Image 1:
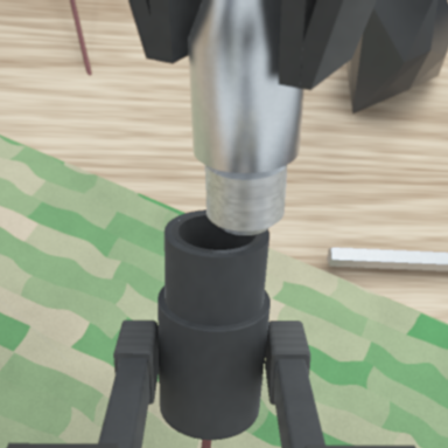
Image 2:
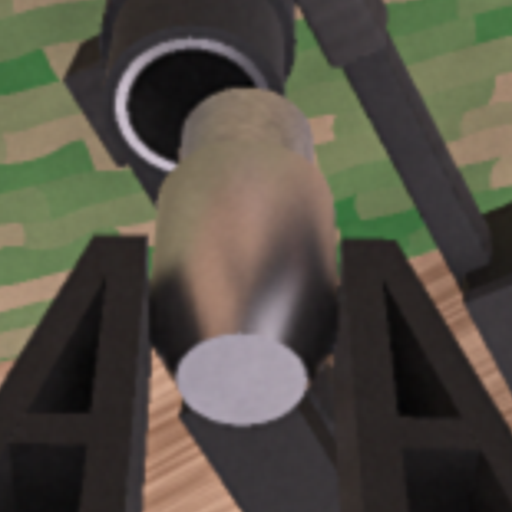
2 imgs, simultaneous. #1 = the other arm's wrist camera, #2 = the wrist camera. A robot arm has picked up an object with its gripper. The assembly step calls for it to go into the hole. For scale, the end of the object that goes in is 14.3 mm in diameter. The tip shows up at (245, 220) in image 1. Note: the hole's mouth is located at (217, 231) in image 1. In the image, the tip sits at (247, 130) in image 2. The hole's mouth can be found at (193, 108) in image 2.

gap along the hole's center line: 4.1 mm
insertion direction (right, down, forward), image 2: [0.01, -0.61, 0.80]
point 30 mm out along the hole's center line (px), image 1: (224, 66)
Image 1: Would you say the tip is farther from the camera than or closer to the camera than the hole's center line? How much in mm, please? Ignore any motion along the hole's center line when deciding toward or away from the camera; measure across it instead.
3.1 mm closer
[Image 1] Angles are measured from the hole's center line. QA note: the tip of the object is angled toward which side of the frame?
Right
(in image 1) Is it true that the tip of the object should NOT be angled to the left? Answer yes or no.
no
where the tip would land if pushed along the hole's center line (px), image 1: (243, 240)
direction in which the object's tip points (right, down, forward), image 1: [0.02, 0.74, 0.67]
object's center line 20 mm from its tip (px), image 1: (246, 113)
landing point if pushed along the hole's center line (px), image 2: (247, 112)
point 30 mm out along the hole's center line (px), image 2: (183, 261)
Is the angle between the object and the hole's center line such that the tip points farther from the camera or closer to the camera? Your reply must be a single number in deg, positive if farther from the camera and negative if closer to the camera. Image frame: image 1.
5
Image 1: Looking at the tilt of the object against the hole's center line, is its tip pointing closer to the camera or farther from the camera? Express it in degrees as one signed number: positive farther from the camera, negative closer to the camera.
5
